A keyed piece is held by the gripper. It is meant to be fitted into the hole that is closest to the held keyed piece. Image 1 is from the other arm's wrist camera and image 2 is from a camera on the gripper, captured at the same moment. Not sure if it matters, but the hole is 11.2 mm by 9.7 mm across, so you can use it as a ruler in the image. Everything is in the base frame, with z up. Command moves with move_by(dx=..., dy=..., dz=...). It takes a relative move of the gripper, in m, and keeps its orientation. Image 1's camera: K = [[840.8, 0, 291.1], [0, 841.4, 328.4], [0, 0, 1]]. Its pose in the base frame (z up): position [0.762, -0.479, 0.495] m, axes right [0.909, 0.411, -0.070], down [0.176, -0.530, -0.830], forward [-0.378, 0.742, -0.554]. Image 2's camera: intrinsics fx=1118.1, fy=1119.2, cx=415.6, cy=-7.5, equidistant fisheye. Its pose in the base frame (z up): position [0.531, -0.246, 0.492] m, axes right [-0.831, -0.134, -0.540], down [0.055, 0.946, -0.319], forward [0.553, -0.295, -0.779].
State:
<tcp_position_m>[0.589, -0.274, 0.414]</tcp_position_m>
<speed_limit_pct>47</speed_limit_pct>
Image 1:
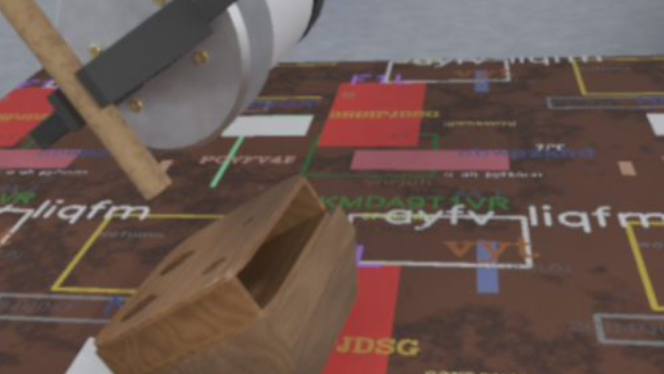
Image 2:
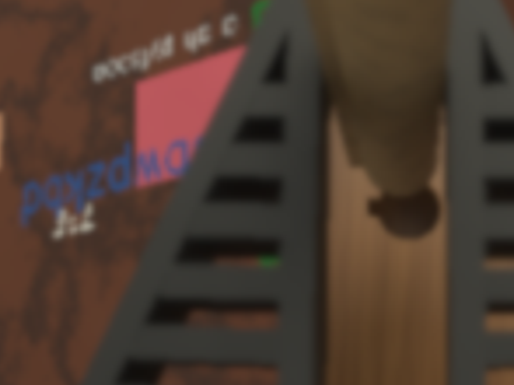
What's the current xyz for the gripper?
[0.589, -0.274, 0.414]
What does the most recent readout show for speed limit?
47%
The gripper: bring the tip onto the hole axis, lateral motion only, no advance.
move_by(dx=-0.001, dy=0.000, dz=0.000)
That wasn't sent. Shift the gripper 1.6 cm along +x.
move_by(dx=0.016, dy=0.000, dz=0.000)
